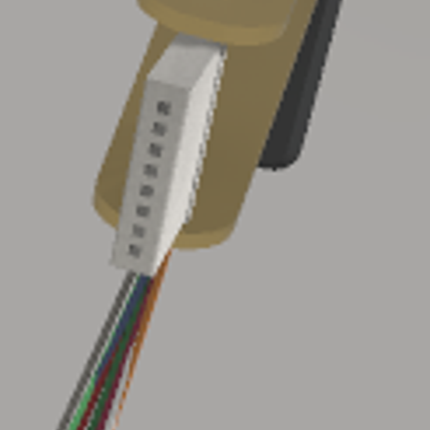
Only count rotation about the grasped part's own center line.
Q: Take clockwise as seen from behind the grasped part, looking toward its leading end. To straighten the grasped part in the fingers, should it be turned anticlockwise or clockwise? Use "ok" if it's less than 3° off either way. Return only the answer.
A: ok
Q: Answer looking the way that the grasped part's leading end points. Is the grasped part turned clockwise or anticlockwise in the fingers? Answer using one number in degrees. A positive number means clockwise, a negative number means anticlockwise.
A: 1
